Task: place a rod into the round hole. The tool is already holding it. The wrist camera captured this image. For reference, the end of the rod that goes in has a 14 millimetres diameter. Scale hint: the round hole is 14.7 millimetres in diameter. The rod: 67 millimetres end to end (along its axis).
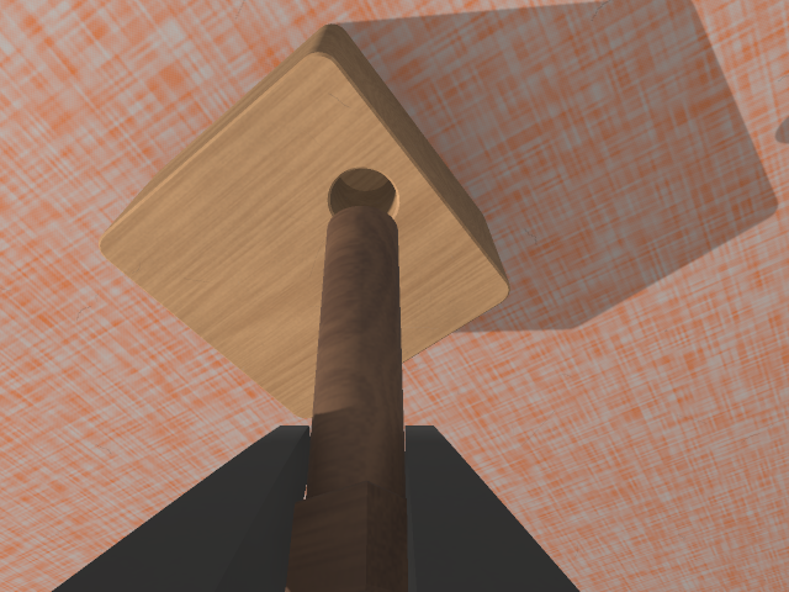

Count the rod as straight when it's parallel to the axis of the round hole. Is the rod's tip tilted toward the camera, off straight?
Yes.
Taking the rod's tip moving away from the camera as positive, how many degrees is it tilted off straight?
-19°
